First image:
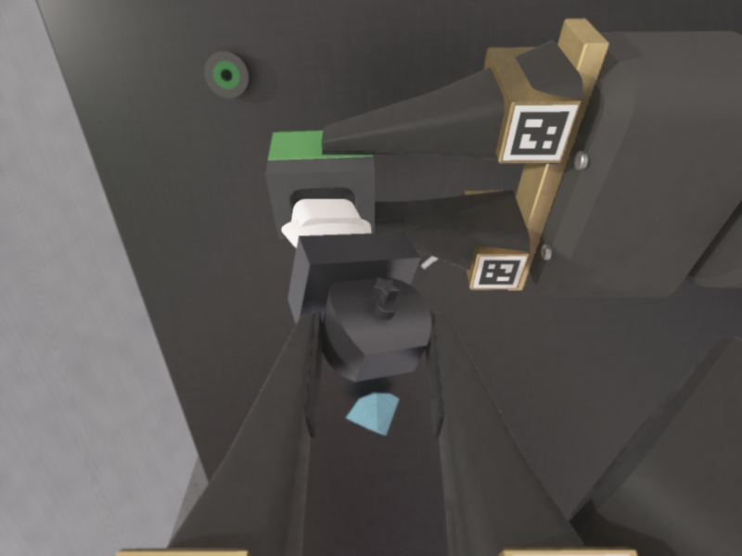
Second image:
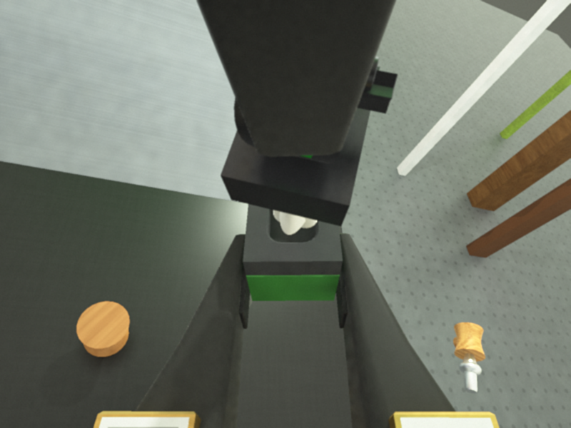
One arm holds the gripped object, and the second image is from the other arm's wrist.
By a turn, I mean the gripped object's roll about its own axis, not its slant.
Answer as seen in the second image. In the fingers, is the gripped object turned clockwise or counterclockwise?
clockwise
